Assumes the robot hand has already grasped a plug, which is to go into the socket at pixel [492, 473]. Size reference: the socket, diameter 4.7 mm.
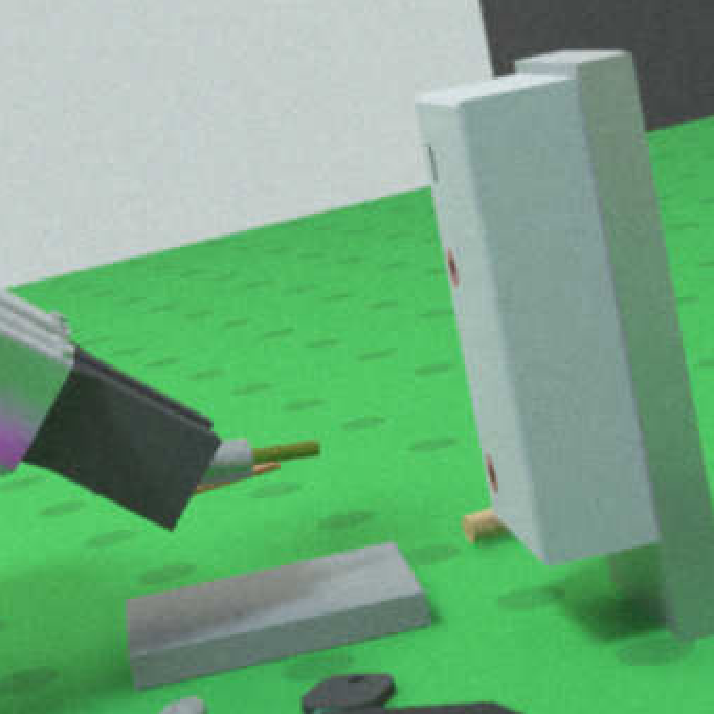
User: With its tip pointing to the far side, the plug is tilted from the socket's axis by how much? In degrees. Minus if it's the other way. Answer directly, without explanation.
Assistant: 12
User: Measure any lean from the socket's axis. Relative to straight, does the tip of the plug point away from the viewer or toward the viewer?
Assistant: away
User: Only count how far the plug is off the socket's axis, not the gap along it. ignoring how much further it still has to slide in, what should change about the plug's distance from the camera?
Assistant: make it closer
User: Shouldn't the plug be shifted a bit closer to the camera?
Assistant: Yes
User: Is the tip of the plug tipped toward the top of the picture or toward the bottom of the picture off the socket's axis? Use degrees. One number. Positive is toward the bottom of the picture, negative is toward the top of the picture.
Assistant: 4
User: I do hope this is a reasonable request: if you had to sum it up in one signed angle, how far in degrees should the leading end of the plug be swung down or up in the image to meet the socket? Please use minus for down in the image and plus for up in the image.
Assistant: +4°
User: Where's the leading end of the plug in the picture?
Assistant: (318, 447)
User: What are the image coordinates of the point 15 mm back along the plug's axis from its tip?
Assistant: (259, 456)
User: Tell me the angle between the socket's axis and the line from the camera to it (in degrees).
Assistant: 80
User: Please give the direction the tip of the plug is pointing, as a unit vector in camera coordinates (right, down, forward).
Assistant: [0.95, -0.11, 0.29]
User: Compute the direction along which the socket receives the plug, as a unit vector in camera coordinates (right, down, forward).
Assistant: [0.97, -0.21, 0.10]
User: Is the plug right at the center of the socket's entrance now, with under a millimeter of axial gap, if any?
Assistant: no
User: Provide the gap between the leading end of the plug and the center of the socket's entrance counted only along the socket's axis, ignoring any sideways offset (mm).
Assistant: 34.9
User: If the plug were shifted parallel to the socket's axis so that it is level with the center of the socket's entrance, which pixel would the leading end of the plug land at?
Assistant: (459, 416)
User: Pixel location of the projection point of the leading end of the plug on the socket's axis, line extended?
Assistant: (343, 507)
